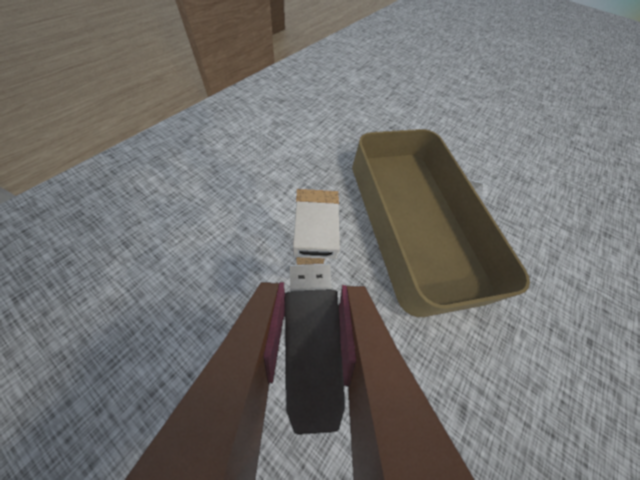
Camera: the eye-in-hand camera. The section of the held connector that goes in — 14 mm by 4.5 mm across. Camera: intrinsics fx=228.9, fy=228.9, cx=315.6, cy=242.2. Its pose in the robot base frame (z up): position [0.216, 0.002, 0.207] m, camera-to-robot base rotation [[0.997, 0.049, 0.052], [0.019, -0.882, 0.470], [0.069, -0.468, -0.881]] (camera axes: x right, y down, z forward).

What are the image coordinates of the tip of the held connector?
[309, 265]
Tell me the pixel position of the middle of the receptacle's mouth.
[315, 253]
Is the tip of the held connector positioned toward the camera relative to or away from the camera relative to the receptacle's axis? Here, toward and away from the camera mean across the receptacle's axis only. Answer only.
Toward
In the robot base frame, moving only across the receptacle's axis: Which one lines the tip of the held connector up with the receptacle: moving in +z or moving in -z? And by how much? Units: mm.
-z, 13.4 mm
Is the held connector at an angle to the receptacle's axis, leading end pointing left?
Yes
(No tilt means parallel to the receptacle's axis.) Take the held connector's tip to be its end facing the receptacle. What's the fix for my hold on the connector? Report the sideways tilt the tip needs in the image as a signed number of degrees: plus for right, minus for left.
4.0°
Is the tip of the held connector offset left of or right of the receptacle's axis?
Left
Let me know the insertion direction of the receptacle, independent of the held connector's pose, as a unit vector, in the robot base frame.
[0.00, 1.00, 0.00]
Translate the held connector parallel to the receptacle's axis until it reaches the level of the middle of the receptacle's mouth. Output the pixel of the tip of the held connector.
[310, 238]
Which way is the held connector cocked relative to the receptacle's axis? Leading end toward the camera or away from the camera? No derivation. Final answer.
Toward
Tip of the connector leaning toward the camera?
Yes
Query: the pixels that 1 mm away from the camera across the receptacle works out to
1.0
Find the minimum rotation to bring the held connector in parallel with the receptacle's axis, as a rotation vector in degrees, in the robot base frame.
[-13, 0, -5]
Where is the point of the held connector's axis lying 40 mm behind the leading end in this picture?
[315, 391]
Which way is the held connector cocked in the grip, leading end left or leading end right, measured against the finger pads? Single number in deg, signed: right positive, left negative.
-5.0
